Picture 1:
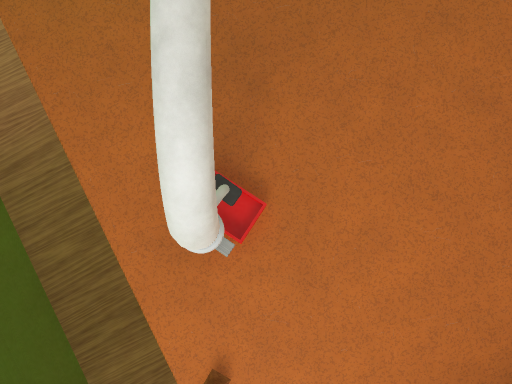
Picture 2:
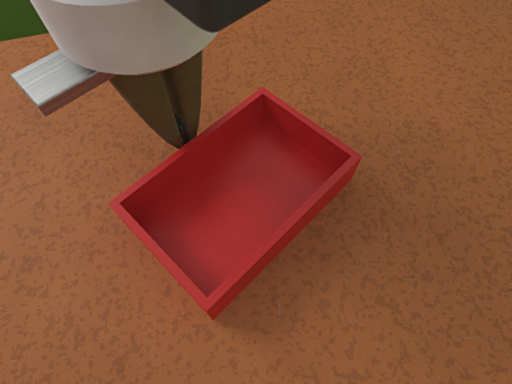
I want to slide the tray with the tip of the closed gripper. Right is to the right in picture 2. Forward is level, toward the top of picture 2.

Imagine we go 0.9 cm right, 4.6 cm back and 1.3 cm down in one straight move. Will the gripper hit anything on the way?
Yes
